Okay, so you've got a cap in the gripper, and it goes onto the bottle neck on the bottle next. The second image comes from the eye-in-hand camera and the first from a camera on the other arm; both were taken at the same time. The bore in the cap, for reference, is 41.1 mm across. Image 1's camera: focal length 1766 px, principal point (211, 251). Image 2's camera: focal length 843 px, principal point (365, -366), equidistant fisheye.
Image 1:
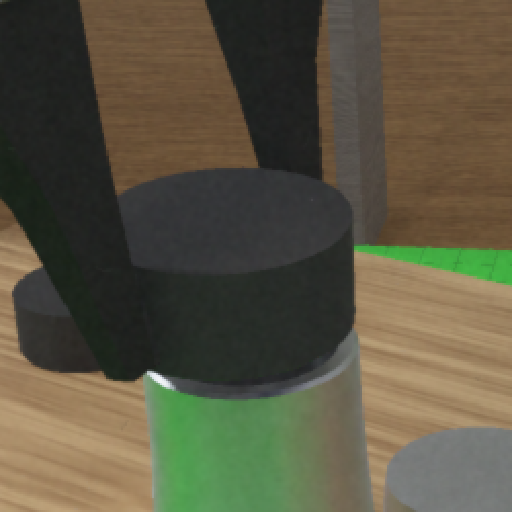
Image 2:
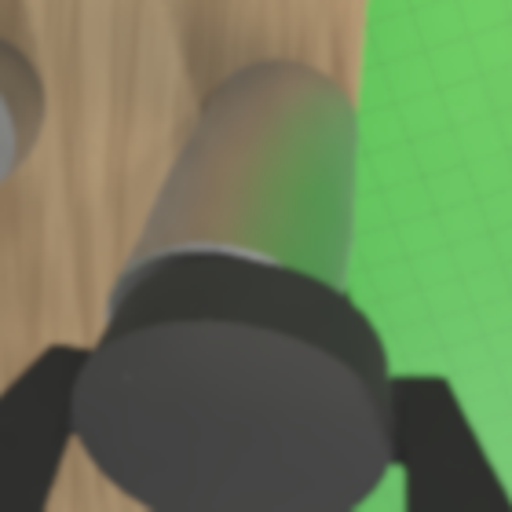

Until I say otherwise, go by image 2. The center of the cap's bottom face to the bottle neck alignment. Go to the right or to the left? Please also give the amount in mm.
5.2 mm left
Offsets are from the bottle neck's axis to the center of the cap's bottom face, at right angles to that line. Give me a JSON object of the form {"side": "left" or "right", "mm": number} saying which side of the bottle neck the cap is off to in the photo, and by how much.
{"side": "right", "mm": 5.2}
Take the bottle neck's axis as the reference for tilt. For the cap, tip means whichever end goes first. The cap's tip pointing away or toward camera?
away
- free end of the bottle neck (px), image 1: (249, 343)
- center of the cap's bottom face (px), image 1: (228, 318)
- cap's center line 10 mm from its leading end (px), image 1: (225, 267)
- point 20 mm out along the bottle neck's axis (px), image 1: (241, 241)
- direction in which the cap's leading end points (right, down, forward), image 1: [0.06, 0.90, 0.43]
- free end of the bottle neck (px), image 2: (219, 339)
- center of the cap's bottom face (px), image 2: (245, 368)
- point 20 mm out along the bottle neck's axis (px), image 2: (197, 409)
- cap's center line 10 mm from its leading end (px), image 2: (237, 403)
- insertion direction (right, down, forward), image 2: [0.01, 0.21, 0.98]
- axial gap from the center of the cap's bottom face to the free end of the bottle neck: 7.2 mm
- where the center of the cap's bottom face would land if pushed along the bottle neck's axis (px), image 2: (251, 344)
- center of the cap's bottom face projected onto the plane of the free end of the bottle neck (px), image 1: (231, 355)
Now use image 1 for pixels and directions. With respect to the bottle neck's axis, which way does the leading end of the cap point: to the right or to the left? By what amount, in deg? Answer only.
1° left
